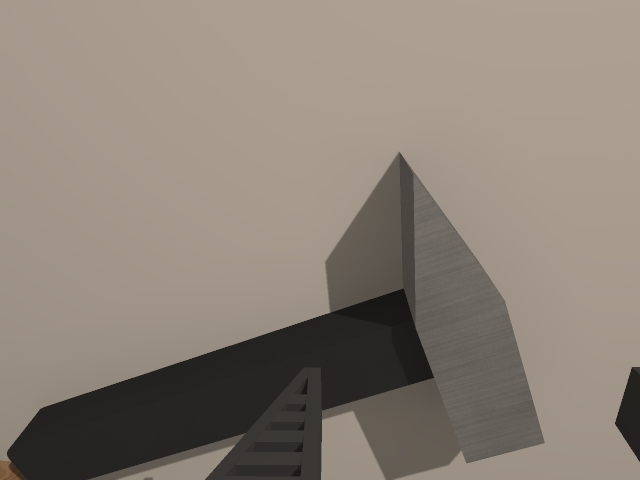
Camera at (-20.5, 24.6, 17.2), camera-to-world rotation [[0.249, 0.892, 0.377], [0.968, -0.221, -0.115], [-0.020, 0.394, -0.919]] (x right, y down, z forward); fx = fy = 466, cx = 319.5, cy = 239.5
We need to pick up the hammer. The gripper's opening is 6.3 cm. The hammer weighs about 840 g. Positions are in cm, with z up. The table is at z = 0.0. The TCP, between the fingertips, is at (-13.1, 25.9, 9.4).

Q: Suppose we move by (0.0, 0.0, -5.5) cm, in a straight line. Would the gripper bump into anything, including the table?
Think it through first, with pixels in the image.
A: Path of the gripper's tip: (471, 396) to (422, 274)
Height above the table: 9.4 cm to 3.9 cm
Nothing is in the way.
Answer: No.
